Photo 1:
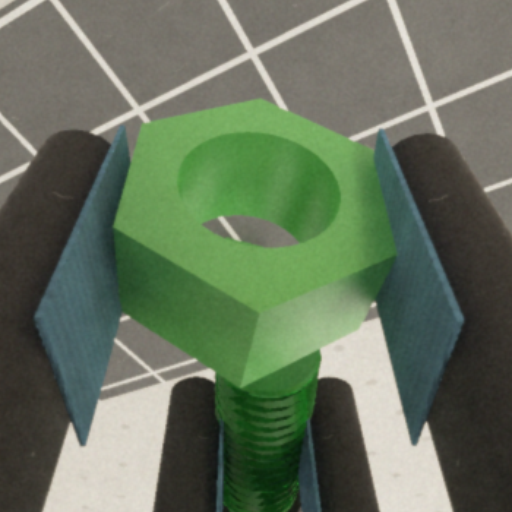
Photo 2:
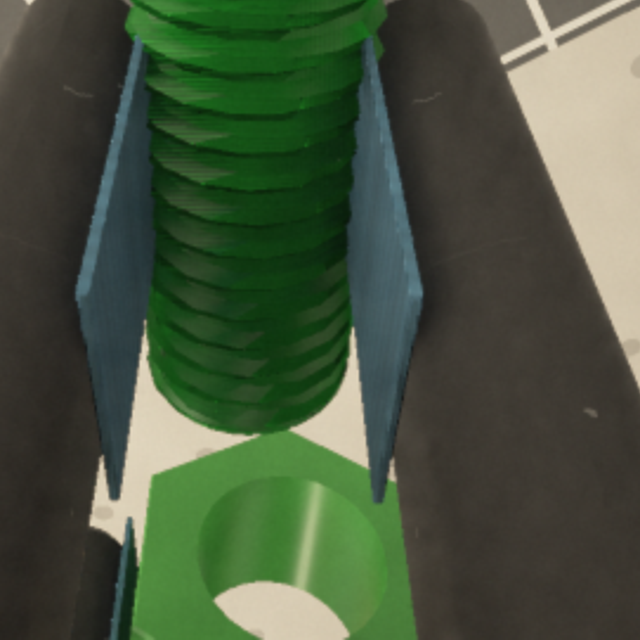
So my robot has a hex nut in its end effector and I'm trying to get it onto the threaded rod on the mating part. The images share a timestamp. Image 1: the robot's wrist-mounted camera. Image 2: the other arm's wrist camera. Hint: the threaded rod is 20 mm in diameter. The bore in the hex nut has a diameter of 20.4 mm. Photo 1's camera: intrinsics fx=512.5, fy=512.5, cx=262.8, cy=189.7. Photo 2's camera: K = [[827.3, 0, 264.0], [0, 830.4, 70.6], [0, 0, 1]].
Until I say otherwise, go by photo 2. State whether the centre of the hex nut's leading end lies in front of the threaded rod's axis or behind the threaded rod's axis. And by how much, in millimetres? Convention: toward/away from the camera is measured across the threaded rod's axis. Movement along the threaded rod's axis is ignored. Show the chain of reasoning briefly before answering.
Photo 2: leading end at [292, 552], threaded rod at [249, 354]
Photo 1: leading end at [244, 266], threaded rod at [268, 346]
Let g be the gap along the axis, d the offset away from photo 2's camera, and s the offset to the right in photo 2
s ≈ 5.1 mm
In photo 2 it looks 20.0 mm out along the axis: 0.68 g - 0.74 d + 0.03 s = 20.0
In photo 1 it looks 11.0 mm out along the axis: 0.61 g + 0.78 d - 0.11 s = 11.0
Solving: g = 24.5 mm, d = -4.3 mm
=> 4.3 mm in front
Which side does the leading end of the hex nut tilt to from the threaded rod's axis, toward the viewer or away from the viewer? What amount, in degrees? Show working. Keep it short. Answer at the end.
Leading end at [292, 552]
10 mm back along its center line: [280, 619]
If it were straight, that would be at [288, 605]
The difference has a component of 15.3 px toward the viewer
At about 9.41 px/mm, that's 15.3 / 9.41 = 1.6 mm
Its rear end leans asin(1.6 / 10) = 9° that way, so its leading end points away from the viewer
=> 9 degrees away
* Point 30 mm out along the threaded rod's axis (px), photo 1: [278, 217]
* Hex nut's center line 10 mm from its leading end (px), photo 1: [252, 221]
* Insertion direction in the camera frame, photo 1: [-0.04, 0.82, 0.58]
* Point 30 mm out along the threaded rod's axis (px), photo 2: [246, 541]
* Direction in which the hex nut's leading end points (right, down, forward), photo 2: [0.12, -0.94, -0.33]
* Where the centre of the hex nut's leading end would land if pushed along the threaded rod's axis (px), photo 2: [302, 393]
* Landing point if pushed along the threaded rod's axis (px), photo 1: [241, 368]
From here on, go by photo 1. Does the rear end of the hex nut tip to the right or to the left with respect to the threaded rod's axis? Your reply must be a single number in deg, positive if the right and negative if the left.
6
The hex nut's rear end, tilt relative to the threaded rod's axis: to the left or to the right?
Right
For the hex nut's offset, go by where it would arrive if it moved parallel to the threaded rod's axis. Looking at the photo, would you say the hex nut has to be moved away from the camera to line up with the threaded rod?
Yes
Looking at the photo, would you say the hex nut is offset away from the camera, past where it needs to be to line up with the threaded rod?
No
